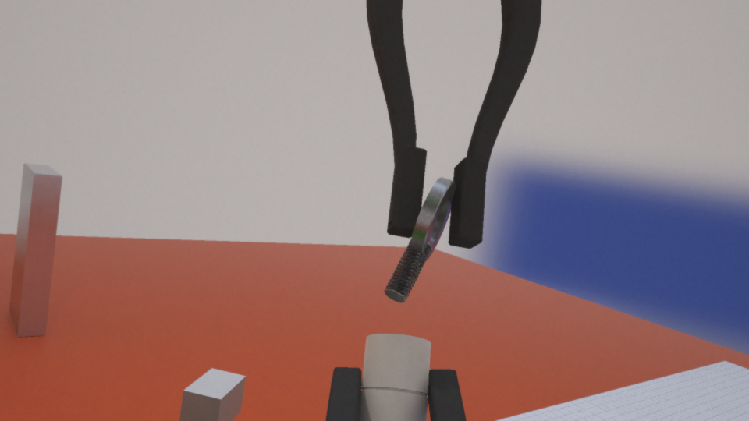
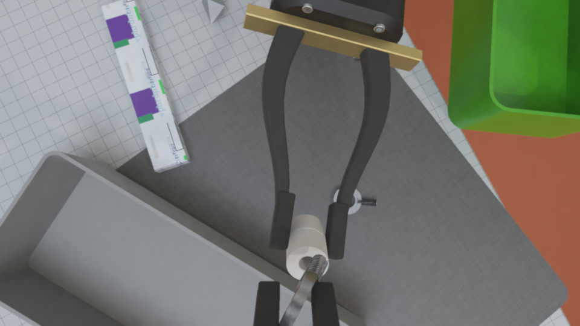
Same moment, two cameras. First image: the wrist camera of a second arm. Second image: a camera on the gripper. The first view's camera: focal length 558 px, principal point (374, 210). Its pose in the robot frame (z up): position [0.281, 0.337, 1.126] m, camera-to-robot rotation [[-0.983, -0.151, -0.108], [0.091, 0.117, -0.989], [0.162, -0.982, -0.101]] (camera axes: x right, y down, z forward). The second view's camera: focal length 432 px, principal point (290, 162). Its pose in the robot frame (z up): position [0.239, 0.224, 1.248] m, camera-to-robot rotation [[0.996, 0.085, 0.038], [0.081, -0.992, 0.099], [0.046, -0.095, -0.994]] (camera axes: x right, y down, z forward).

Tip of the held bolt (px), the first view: (394, 296)
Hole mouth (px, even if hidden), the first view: (398, 340)
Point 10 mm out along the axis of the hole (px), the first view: (401, 301)
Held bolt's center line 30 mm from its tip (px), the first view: (442, 201)
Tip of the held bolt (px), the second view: (320, 260)
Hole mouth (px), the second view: (307, 264)
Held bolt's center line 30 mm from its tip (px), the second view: (288, 319)
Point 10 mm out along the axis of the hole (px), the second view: (308, 281)
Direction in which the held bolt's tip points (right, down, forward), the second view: [0.37, -0.38, 0.85]
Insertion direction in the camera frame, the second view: [0.00, -0.41, 0.91]
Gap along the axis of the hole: 8.7 mm
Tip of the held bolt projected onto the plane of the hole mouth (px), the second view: (318, 246)
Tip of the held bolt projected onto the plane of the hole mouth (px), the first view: (391, 332)
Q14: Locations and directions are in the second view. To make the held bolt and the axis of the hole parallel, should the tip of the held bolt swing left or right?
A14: Left
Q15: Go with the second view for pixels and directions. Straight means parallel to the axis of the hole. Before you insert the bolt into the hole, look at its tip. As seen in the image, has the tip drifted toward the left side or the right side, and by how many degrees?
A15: The right side, 22 degrees
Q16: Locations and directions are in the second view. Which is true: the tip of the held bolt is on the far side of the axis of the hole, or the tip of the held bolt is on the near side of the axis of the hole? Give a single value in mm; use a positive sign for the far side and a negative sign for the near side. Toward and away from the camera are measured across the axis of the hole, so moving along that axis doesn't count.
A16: -7.7
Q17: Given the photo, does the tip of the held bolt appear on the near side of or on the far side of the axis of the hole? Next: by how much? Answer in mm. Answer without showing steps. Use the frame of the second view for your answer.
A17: Near side, 7.7 mm
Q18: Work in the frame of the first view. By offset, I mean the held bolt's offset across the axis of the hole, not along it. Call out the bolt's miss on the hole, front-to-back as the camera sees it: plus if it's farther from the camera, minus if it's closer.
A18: -8.9 mm
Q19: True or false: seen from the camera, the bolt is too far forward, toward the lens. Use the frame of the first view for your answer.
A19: True
